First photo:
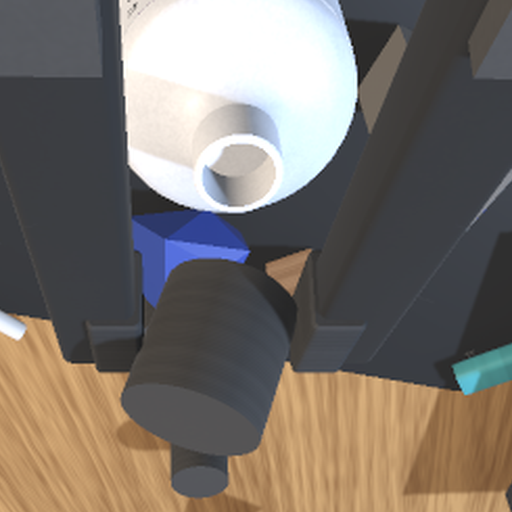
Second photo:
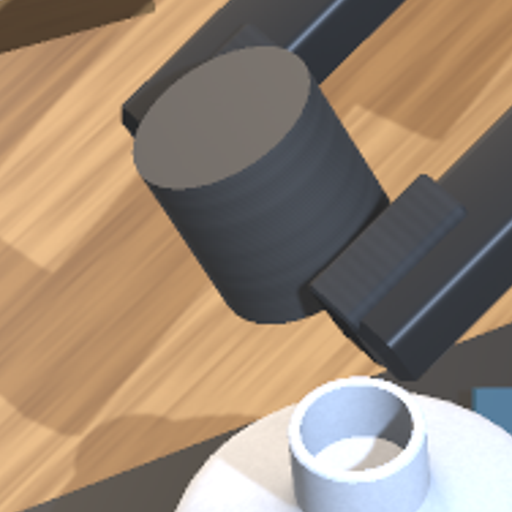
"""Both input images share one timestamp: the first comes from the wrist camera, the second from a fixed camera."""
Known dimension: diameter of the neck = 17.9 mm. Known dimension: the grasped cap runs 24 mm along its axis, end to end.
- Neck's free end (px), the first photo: (238, 176)
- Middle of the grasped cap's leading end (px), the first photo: (231, 301)
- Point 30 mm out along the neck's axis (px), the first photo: (249, 280)
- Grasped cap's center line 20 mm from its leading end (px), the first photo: (197, 399)
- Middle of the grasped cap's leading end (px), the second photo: (310, 254)
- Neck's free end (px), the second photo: (356, 427)
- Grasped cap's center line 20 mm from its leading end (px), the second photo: (236, 141)
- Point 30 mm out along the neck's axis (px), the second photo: (343, 270)
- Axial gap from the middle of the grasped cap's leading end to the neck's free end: 32.4 mm
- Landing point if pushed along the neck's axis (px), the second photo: (326, 424)
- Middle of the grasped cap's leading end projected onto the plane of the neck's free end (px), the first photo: (222, 187)
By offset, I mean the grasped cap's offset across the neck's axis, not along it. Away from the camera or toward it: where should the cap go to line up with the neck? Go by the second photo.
Toward it
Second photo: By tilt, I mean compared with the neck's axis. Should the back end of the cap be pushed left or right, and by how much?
Right, 22°
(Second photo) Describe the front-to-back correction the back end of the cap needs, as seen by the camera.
Leaning toward the camera
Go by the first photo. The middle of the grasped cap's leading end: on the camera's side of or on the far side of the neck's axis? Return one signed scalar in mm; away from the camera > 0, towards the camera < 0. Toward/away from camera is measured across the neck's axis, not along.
2.1
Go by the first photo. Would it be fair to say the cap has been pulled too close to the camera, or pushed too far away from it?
pushed
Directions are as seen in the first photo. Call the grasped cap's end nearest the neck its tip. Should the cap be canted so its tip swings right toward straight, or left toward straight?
Left
